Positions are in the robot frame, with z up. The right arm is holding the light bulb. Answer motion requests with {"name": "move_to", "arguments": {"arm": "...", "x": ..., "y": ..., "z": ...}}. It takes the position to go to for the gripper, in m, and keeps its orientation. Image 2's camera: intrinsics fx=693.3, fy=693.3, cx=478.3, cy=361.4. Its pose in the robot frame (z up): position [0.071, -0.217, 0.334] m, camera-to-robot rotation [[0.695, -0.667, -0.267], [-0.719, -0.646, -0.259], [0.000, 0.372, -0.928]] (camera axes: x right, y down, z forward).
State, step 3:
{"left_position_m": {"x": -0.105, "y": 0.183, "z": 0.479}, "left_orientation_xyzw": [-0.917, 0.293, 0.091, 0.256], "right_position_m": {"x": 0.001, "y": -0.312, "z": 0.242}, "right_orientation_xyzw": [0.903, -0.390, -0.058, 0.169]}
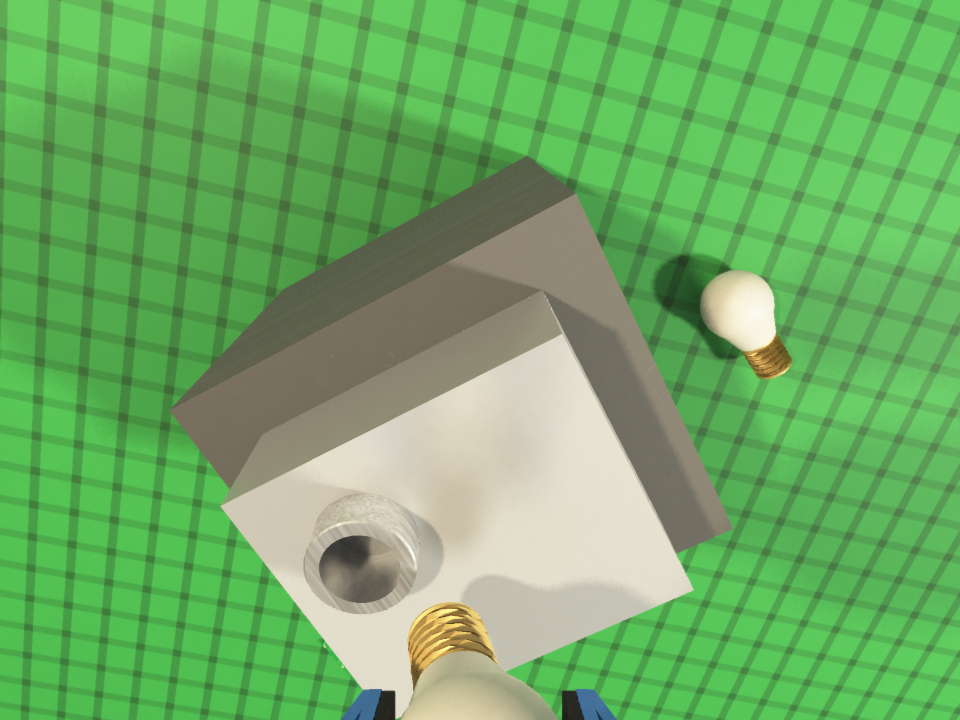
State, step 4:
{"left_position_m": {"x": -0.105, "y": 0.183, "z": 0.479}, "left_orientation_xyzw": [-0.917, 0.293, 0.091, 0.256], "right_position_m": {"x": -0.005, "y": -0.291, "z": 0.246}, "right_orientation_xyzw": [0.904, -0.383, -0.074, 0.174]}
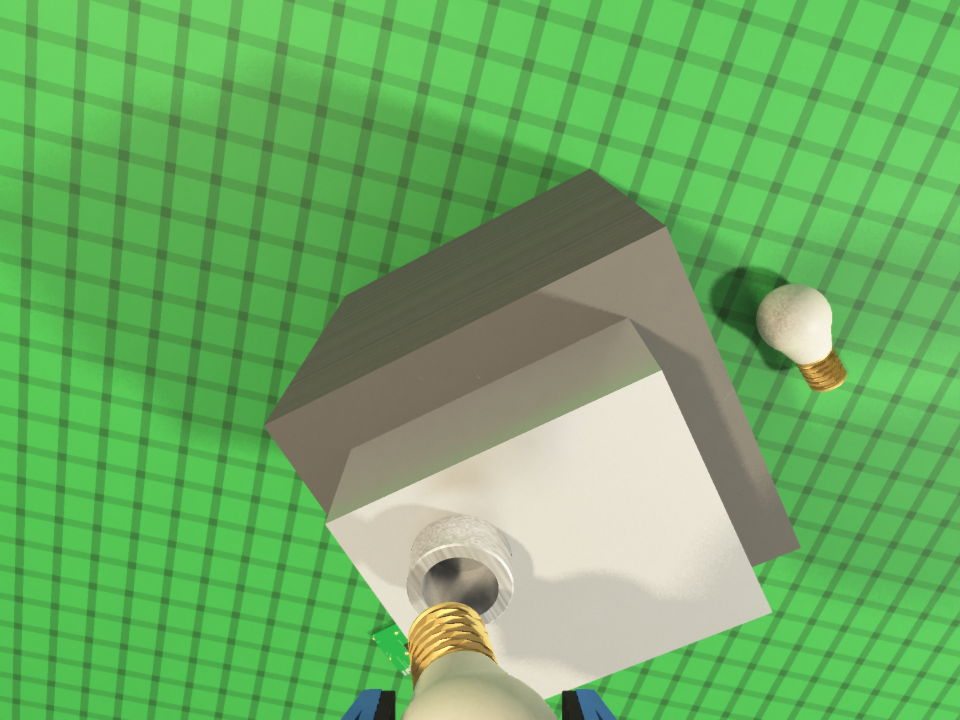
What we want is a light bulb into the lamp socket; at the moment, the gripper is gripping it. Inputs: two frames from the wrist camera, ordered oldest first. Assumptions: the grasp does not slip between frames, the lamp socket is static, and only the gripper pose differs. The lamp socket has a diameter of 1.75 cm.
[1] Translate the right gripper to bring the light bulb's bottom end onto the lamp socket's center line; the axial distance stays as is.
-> {"name": "move_to", "arguments": {"arm": "right", "x": -0.002, "y": -0.292, "z": 0.246}}
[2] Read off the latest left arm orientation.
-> [-0.917, 0.293, 0.091, 0.256]
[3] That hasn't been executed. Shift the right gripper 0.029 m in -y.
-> {"name": "move_to", "arguments": {"arm": "right", "x": -0.005, "y": -0.320, "z": 0.246}}
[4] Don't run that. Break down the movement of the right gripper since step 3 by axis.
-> {"x": -0.006, "y": 0.021, "z": 0.004}
